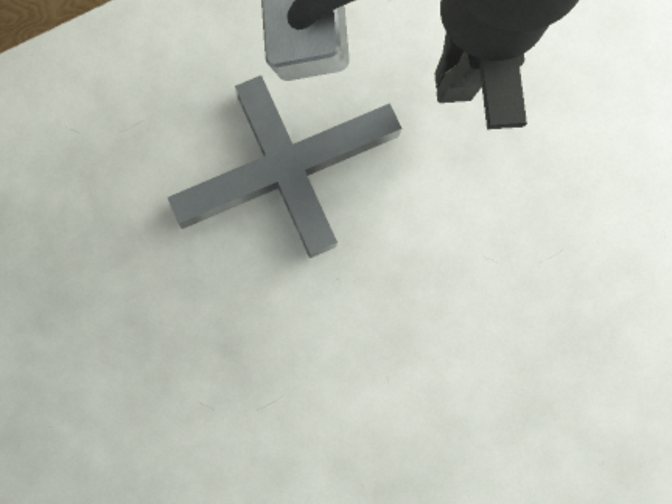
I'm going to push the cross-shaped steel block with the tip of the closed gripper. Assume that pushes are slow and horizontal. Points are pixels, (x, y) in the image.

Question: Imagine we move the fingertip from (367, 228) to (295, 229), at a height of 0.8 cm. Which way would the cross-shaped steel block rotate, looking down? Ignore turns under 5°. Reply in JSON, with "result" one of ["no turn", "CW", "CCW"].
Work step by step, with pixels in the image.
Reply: In the image, it goes mostly left.
The center of mass is at (285, 166).
The push's line passes below the center of mass.
Pushing left, below the center of mass, turns it clockwise.
Answer: {"result": "CW"}
